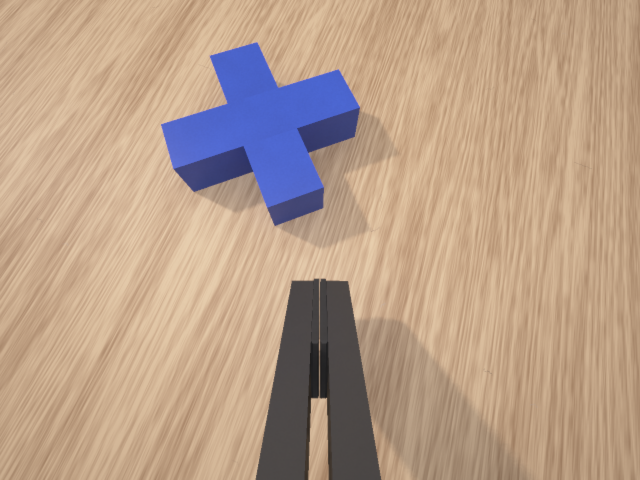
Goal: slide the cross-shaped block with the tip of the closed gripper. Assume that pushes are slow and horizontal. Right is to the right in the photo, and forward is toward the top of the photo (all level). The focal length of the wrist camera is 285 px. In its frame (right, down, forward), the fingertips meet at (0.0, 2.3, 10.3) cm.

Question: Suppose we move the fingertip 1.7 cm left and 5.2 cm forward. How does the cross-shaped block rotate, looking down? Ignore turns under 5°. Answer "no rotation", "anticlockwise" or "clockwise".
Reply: no rotation

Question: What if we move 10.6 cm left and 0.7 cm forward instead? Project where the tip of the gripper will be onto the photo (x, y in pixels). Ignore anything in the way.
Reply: (31, 284)

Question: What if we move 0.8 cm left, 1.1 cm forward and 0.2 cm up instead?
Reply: (298, 271)

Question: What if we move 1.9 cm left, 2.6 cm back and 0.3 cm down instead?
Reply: (264, 380)
